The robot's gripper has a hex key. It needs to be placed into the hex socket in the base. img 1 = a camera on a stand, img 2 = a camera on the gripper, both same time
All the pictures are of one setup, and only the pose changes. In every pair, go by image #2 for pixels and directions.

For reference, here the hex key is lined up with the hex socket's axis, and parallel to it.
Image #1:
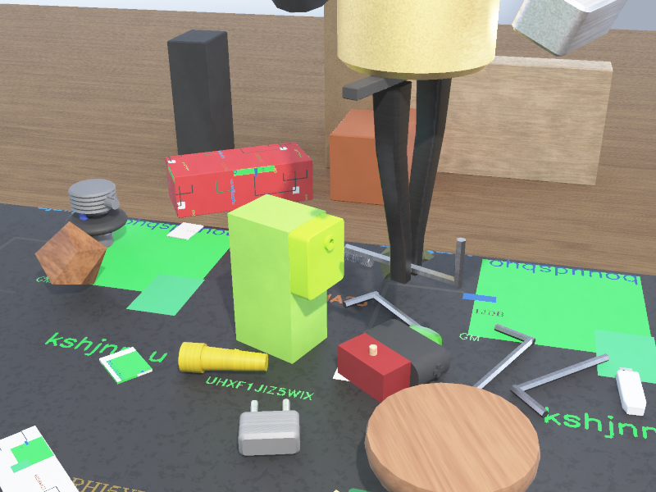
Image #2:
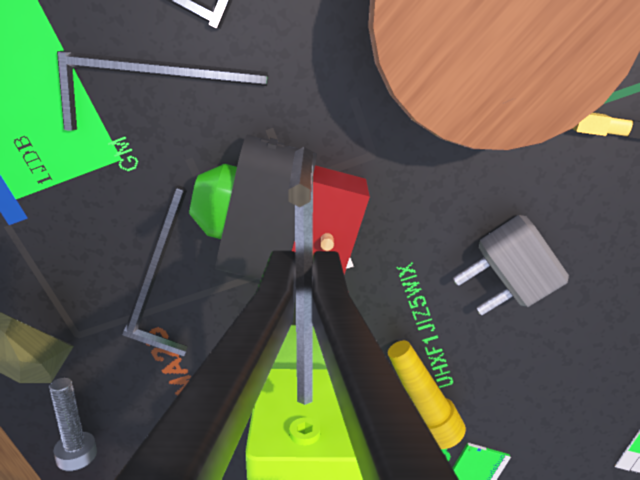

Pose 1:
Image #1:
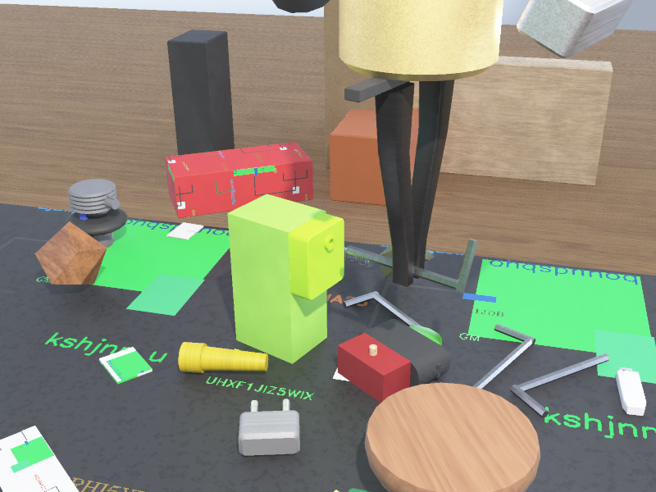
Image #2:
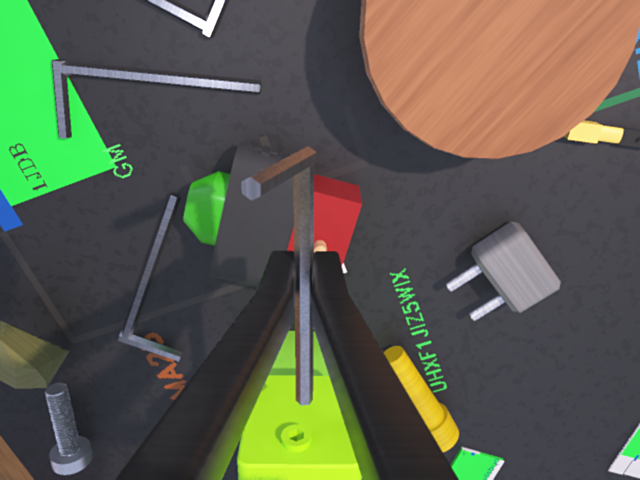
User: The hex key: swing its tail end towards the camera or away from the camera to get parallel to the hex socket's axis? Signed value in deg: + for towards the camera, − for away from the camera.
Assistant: 0.9
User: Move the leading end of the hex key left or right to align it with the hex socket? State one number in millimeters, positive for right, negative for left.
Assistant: -2.6
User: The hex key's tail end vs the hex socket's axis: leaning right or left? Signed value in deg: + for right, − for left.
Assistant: 0.1
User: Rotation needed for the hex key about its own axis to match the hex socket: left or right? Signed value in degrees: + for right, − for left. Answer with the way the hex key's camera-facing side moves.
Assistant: 23.3
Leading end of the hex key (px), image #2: (304, 400)
